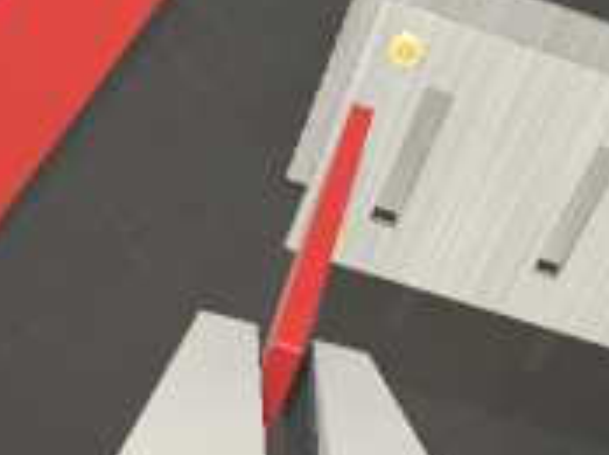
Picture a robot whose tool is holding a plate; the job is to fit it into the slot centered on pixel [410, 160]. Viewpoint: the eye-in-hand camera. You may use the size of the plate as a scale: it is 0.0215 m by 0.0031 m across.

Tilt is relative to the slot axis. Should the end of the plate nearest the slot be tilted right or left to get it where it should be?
left

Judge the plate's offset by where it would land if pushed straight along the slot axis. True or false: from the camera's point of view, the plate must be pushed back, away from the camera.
True

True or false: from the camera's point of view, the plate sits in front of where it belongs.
True

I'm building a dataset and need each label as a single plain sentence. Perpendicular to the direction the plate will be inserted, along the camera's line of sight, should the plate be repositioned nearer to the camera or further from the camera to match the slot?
It should be repositioned further from the camera.

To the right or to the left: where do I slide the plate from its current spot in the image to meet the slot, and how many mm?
To the right, 10.4 mm

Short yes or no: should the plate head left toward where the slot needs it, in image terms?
No

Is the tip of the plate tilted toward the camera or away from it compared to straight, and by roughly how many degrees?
Away from the camera, 2°

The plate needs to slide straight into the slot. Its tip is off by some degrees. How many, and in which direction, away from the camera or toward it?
2 degrees, away from the camera.
